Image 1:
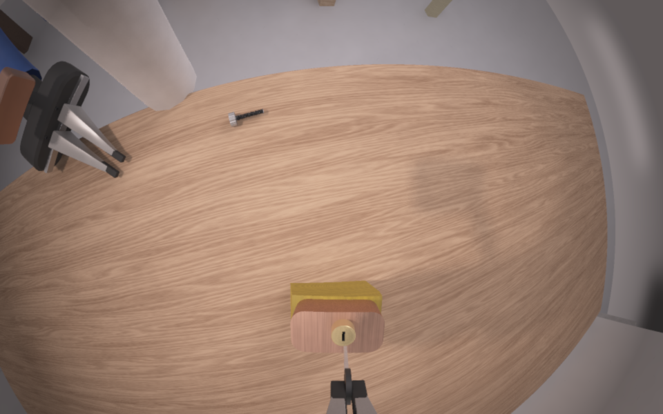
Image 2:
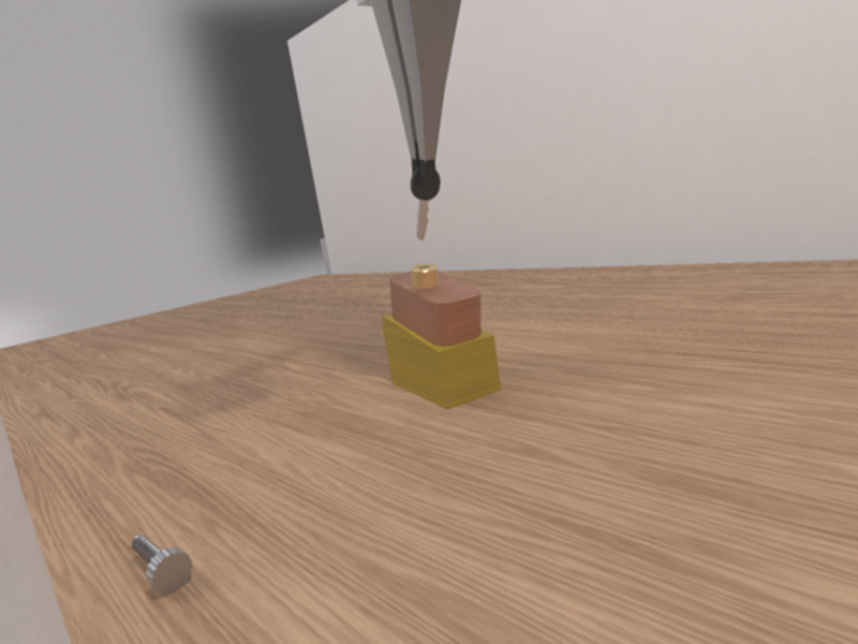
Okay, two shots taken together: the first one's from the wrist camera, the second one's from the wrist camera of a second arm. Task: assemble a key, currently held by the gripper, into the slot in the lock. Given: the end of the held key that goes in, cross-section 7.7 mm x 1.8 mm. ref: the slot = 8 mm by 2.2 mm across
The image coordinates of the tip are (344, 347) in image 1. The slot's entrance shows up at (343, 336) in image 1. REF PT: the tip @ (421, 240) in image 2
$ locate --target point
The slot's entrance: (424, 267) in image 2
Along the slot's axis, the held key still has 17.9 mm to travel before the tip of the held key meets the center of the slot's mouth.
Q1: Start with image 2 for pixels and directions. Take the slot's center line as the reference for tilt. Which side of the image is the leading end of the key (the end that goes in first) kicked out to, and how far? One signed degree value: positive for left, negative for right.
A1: 7°

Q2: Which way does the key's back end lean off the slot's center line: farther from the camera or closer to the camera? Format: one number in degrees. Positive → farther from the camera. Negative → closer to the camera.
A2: 4

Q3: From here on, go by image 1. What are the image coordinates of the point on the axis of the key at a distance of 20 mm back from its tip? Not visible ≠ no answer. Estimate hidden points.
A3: (346, 368)

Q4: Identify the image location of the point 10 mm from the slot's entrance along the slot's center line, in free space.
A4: (344, 343)

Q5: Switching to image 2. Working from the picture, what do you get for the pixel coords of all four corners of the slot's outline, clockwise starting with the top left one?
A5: (418, 268), (428, 265), (430, 266), (419, 268)

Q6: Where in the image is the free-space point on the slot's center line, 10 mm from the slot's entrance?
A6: (423, 252)

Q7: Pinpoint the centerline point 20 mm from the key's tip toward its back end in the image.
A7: (423, 207)

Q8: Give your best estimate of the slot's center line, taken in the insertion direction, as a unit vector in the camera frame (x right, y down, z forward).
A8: [0.04, 0.92, 0.38]

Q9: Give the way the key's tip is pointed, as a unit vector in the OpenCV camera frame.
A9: [-0.08, 0.95, 0.31]

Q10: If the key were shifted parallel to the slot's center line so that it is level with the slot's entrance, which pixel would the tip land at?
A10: (422, 267)

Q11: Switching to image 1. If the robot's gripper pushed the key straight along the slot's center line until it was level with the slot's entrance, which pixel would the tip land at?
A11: (343, 334)
